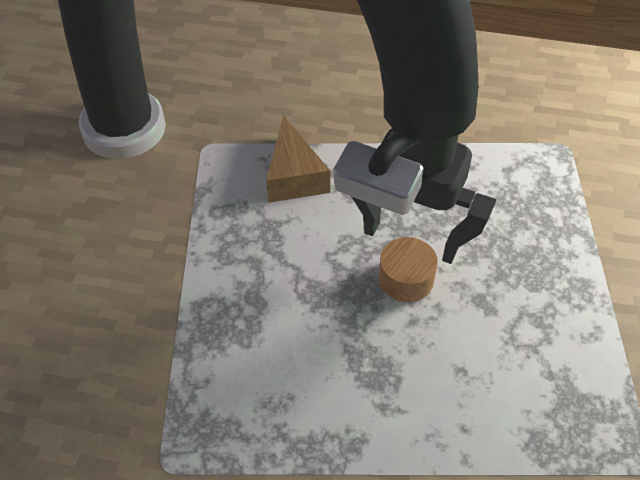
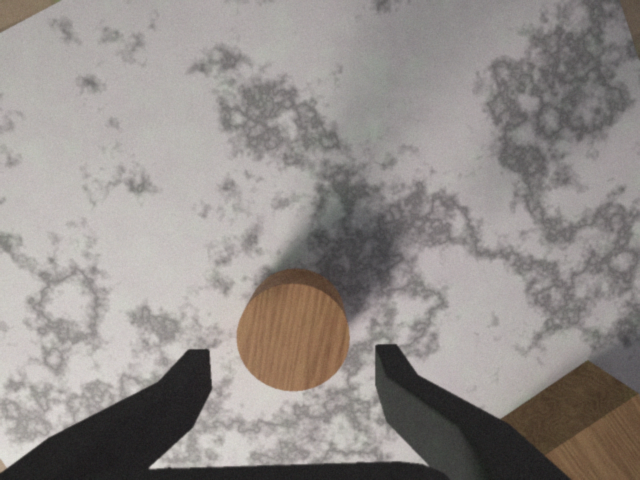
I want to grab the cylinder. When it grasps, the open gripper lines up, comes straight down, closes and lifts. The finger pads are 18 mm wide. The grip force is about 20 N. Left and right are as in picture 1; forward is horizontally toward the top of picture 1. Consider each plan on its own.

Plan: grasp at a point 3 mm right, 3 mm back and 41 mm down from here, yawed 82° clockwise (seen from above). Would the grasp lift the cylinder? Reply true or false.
true

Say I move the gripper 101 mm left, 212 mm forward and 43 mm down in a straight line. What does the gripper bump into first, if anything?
The triangular wooden block

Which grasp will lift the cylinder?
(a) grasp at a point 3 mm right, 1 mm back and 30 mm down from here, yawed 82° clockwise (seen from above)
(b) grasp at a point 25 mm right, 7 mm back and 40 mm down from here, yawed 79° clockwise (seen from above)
(a)
